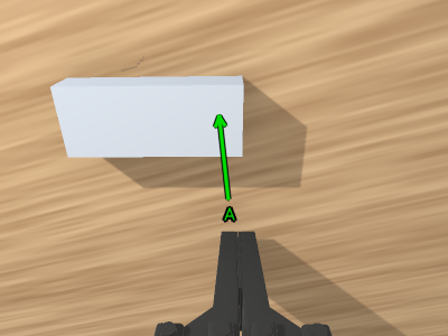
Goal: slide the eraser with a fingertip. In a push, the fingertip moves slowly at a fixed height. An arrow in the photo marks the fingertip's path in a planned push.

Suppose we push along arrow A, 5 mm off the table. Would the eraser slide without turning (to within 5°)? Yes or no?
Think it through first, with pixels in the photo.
The push goes from [228, 198] to [219, 116].
In the photo, it goes mostly up.
The center of mass is at [154, 116].
The push's line passes right of the center of mass.
Pushing up, right of the center of mass, turns it counterclockwise.
Answer: No
